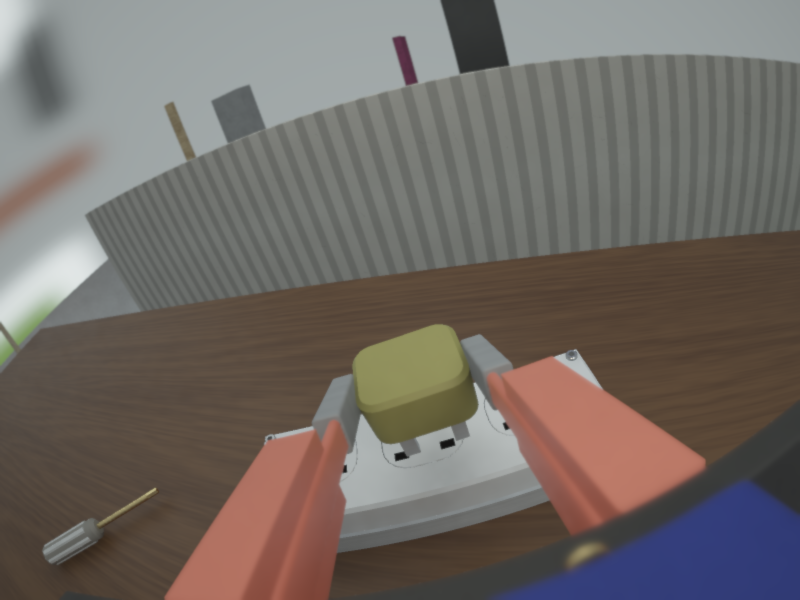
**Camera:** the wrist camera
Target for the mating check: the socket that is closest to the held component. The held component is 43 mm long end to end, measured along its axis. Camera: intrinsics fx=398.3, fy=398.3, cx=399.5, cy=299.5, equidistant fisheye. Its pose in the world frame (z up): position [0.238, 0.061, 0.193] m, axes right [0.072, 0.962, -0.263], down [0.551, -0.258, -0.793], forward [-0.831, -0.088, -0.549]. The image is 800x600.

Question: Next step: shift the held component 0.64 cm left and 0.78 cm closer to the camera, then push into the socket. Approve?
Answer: Not yet. That move goes the wrong way. Tilt the held component's tail end 2° right, pivoting on its tip. Shift the held component 0.64 cm left and 0.78 cm farther from the camera. Then guide it straight in.
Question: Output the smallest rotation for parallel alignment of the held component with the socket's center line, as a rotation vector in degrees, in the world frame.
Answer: [-2, -1, 0]
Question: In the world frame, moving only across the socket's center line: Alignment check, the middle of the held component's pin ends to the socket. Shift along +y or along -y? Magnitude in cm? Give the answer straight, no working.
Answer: -y, 0.76 cm
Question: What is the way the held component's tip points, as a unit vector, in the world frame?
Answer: [-0.02, 0.03, -1.00]
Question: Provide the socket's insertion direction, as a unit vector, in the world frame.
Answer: [0.00, 0.00, -1.00]
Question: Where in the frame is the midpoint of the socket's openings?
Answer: (421, 434)
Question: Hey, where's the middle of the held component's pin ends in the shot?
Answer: (433, 427)
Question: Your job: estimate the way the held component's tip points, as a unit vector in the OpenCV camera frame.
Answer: [0.29, 0.77, 0.56]
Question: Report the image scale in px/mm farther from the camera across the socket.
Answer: 1.6
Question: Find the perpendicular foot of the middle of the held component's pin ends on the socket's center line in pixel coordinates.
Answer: (415, 419)
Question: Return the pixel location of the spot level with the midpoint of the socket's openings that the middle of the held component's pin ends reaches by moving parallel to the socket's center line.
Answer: (438, 441)
